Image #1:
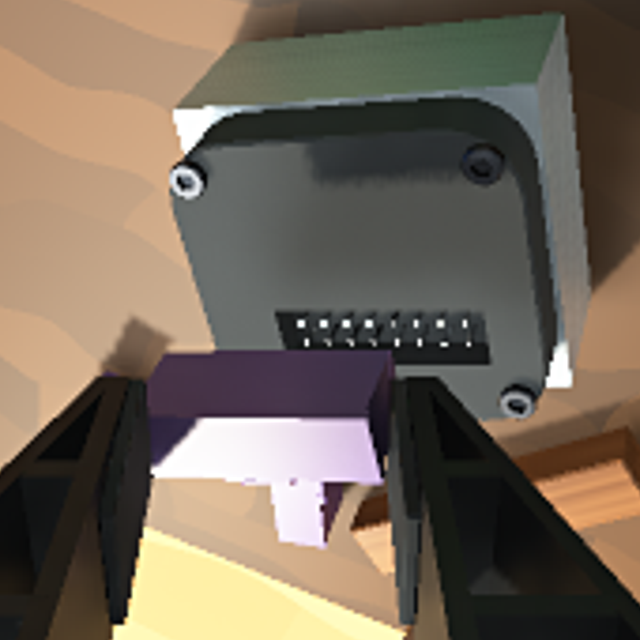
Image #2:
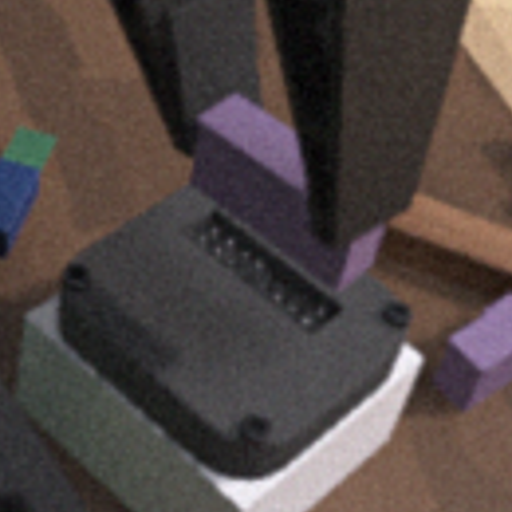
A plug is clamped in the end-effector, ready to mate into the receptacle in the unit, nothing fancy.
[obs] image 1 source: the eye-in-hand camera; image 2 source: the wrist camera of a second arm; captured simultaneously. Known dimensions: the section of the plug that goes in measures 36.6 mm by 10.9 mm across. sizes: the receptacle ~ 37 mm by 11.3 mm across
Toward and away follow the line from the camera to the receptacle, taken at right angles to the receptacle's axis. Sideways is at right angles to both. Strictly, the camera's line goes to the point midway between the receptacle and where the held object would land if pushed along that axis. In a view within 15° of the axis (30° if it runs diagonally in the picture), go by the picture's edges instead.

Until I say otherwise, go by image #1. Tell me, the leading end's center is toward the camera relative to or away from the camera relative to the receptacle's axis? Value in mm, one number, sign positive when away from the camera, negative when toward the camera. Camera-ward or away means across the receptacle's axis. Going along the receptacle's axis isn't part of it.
-5

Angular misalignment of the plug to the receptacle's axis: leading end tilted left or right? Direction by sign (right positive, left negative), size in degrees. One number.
-0.4

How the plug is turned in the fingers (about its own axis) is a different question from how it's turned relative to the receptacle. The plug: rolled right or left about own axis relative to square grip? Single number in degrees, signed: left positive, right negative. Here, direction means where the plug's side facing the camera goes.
13.5
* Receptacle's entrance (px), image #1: (380, 338)
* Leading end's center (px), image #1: (283, 378)
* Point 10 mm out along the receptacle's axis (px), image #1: (365, 373)
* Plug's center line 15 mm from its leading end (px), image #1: (250, 442)
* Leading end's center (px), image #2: (278, 225)
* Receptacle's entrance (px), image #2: (261, 269)
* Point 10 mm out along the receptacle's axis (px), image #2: (271, 235)
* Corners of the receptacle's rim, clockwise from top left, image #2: (179, 231), (214, 207), (345, 308), (311, 336)
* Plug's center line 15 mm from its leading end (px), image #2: (294, 165)
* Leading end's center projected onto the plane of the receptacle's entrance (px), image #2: (254, 313)
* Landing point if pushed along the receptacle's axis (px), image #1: (330, 288)
